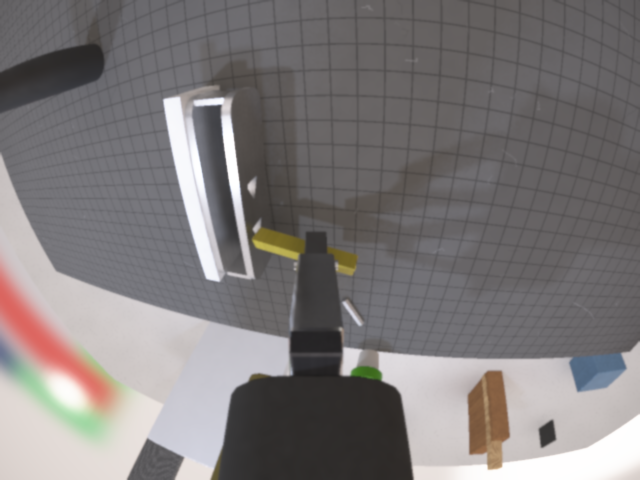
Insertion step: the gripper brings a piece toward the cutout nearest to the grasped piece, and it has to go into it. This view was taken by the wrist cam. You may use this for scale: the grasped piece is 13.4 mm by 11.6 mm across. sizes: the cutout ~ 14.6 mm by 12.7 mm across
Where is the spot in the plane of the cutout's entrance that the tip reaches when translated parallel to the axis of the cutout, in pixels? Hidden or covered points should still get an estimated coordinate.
(251, 237)
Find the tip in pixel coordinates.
(255, 237)
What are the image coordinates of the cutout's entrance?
(257, 228)
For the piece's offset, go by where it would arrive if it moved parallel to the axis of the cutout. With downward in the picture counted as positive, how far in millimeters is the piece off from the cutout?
+6.0 mm
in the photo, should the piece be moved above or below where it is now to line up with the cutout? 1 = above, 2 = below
1
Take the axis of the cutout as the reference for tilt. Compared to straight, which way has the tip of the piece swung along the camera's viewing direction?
Toward the camera
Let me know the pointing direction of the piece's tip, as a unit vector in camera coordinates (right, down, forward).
[-0.96, -0.27, 0.08]
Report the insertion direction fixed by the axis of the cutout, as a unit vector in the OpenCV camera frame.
[-0.97, -0.13, 0.18]
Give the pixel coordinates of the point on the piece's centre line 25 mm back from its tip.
(293, 249)
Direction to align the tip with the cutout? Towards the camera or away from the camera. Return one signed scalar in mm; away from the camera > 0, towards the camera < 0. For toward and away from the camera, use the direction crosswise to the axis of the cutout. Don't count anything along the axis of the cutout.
8.1
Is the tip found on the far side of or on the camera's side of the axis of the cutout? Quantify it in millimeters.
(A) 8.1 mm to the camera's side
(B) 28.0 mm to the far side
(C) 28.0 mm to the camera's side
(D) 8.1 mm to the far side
A
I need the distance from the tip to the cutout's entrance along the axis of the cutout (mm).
2.5
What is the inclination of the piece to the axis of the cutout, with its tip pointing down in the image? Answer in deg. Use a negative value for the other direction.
-8
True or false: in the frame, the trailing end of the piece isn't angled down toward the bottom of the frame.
False
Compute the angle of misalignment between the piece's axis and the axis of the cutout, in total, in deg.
10
